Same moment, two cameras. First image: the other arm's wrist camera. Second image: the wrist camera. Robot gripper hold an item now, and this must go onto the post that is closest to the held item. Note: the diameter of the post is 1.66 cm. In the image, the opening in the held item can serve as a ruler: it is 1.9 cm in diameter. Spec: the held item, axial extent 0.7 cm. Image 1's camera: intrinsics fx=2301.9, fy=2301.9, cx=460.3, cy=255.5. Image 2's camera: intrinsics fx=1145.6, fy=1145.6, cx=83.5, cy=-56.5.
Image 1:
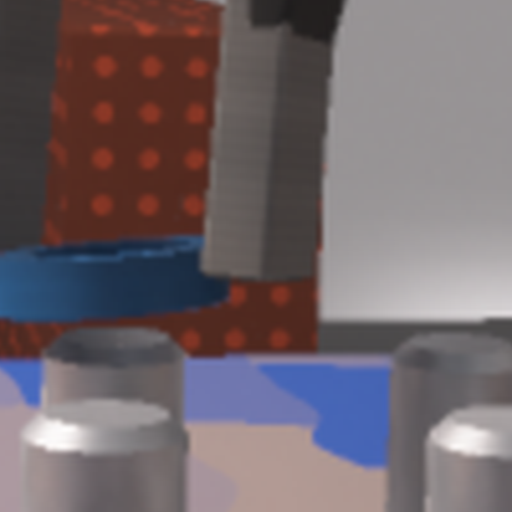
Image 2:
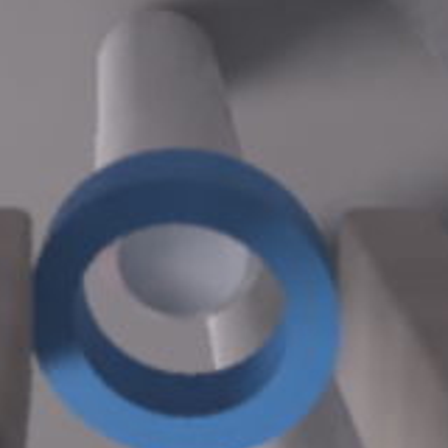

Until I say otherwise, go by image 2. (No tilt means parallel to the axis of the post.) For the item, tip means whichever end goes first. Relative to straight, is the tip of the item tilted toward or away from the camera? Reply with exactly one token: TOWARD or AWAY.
AWAY

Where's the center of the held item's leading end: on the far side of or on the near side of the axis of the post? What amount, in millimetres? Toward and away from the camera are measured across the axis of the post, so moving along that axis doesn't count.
0 mm

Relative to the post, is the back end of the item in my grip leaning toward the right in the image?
No
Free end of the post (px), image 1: (114, 336)
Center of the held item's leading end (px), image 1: (113, 306)
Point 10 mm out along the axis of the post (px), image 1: (116, 252)
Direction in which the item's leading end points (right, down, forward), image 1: [0.06, 0.99, 0.09]
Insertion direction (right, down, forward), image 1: [-0.04, 0.99, 0.15]
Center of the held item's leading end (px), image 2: (183, 283)
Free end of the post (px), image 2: (181, 258)
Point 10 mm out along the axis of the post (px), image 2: (189, 317)
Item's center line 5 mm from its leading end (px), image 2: (181, 312)
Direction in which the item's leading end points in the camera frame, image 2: [0.13, -0.23, 0.96]
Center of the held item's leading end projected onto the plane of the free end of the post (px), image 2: (181, 263)
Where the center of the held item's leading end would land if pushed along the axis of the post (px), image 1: (112, 337)
